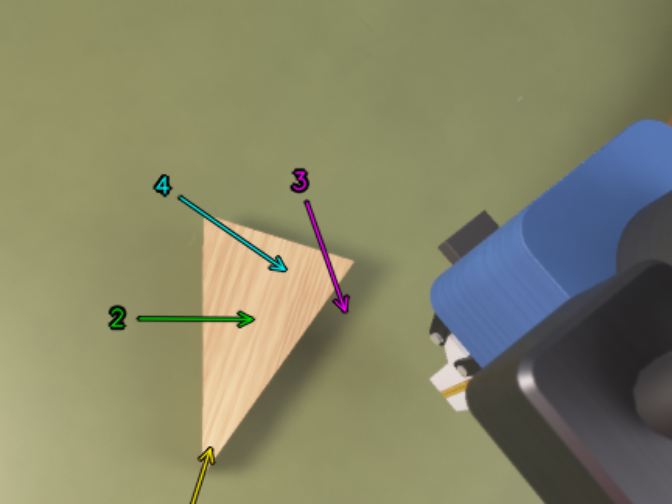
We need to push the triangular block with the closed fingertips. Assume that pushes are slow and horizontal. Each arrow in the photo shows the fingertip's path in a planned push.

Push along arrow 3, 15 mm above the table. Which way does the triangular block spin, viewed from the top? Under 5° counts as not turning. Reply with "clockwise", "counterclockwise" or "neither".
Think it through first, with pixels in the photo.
The push goes from (306, 202) to (345, 310).
In the photo, it goes mostly down.
The center of mass is at (252, 319).
The push's line passes right of the center of mass.
Pushing down, right of the center of mass, turns it clockwise.
Answer: clockwise
